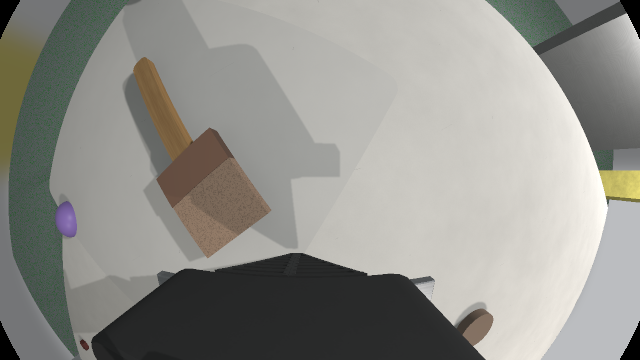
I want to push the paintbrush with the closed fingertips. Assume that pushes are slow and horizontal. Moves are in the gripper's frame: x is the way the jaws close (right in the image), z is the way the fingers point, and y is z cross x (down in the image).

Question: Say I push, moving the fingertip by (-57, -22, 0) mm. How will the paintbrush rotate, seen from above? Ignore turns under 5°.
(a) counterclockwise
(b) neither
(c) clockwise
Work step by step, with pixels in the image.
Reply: The push goes from (297, 255) to (217, 222).
In the image, it goes mostly left.
The center of mass is at (186, 158).
The push's line passes below the center of mass.
Pushing left, below the center of mass, turns it clockwise.
Answer: c

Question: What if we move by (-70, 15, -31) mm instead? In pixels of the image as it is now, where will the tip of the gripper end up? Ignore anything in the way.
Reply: (188, 285)

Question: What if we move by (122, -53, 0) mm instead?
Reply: (456, 180)
